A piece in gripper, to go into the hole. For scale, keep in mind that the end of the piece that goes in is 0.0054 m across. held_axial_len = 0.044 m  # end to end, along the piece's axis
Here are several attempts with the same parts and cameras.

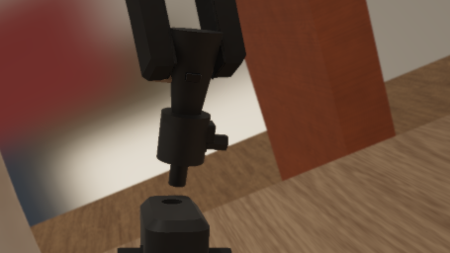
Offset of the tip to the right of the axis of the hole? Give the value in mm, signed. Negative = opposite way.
1.4
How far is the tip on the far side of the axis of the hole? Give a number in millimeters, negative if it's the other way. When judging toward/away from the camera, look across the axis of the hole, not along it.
10.8
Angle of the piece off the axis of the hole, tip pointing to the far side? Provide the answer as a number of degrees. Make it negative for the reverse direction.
7.2
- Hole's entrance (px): [171, 201]
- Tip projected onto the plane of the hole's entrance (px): [176, 193]

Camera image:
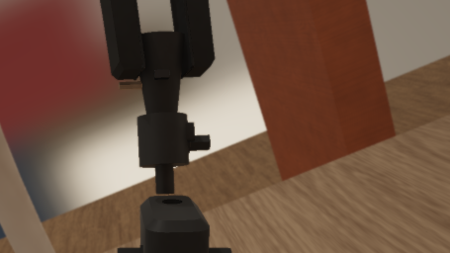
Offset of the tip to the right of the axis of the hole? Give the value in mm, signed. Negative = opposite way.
-1.9
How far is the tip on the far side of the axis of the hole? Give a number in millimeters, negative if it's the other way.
-0.8
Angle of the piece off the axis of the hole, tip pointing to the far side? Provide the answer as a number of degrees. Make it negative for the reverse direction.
-14.8
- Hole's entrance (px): [171, 201]
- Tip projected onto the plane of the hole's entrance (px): [165, 202]

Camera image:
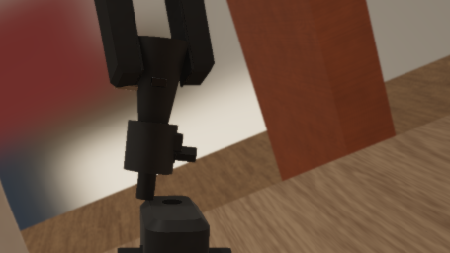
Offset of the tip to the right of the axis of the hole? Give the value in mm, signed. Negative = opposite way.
-7.9
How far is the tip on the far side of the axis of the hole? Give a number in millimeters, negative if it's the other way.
1.5
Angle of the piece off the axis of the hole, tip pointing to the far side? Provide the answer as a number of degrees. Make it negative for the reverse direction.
-5.6
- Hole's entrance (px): [171, 201]
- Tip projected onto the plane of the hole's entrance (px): [144, 200]

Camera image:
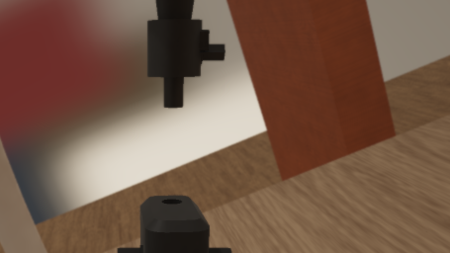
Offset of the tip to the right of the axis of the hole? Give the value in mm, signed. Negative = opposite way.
0.0
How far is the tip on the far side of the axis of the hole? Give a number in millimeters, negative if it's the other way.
0.0
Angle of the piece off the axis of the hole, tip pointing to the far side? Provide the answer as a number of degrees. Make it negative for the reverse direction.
0.0
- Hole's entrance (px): [171, 201]
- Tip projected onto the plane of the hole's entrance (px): [171, 201]

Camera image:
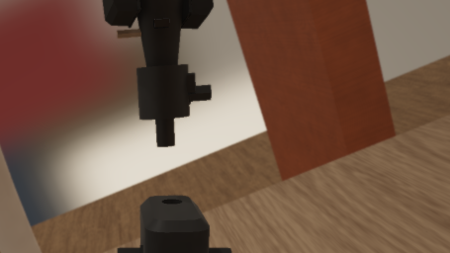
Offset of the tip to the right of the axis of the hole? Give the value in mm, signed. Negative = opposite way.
-1.9
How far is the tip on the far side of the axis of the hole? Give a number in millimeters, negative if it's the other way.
4.6
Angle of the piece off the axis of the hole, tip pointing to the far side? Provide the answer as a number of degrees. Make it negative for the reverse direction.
-2.1
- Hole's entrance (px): [171, 201]
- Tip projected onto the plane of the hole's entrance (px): [165, 197]

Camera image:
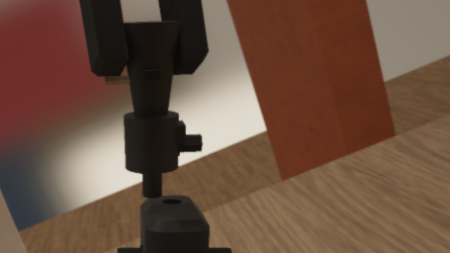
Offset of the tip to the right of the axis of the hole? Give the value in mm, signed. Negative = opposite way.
-5.6
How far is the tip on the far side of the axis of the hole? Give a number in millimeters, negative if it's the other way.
-8.1
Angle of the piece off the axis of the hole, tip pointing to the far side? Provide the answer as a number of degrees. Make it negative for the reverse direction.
4.8
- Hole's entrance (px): [171, 201]
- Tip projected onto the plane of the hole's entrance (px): [152, 208]
